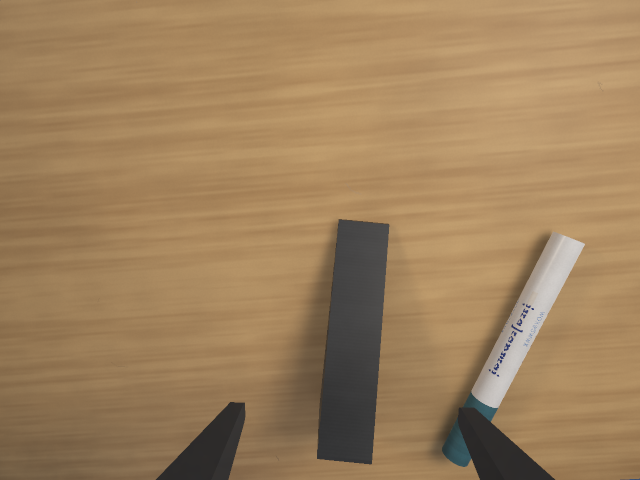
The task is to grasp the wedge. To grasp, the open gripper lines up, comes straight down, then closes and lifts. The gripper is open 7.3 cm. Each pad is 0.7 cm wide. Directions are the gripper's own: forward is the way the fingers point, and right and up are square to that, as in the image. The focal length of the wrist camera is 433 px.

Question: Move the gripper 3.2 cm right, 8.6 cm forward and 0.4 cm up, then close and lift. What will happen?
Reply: A finger hits the wedge on the way in.
